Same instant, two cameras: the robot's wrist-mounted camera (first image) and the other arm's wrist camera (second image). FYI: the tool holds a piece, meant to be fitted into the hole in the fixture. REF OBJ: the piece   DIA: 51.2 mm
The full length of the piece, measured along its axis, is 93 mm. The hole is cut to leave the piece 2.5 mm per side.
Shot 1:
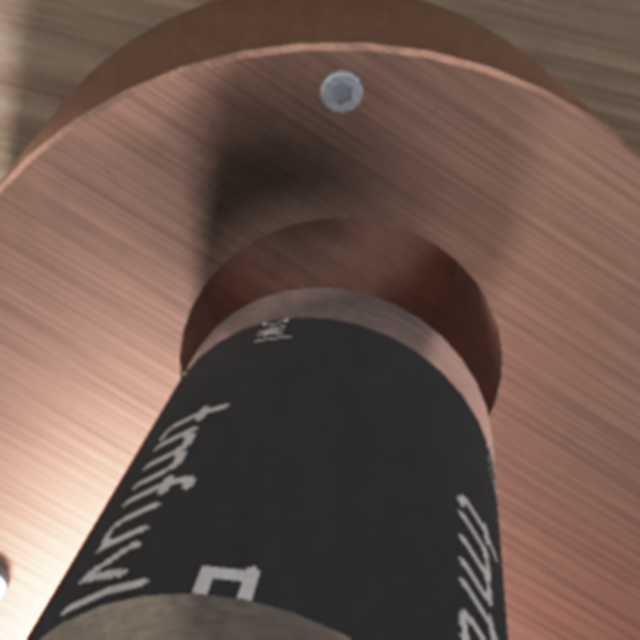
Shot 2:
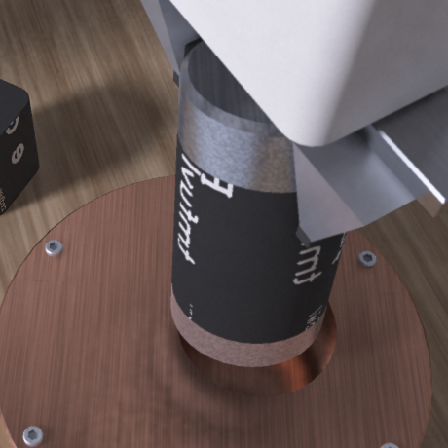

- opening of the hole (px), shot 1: (339, 367)
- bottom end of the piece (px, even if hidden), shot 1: (331, 430)
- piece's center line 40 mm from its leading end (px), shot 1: (292, 592)
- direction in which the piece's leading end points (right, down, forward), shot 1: [0.22, -0.19, 0.96]
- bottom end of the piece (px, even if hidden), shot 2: (245, 310)
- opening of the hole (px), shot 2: (256, 323)
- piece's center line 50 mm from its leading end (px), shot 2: (262, 199)
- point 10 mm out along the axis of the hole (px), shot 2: (260, 310)
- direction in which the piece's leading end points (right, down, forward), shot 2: [0.04, 0.65, 0.76]
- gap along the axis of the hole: 11.2 mm
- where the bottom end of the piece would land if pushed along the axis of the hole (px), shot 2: (241, 325)
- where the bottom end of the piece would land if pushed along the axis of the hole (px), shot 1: (327, 392)
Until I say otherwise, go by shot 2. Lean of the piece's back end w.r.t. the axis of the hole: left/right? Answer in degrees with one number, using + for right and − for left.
-4
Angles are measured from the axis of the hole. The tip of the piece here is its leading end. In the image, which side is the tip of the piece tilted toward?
Right
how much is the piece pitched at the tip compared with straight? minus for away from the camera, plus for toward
+11°
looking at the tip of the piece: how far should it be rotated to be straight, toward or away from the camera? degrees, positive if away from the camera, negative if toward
+11°
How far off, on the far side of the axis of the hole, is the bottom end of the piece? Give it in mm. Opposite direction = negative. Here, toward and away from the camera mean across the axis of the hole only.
-2.5
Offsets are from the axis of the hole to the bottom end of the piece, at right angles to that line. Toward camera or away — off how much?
2.5 mm toward the camera.
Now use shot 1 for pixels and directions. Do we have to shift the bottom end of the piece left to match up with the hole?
no
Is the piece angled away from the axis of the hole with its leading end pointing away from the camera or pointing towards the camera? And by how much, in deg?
away, 6°
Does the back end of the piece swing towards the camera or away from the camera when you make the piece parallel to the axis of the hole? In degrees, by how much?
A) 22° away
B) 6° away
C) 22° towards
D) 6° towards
B
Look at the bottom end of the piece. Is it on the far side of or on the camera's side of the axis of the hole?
far side
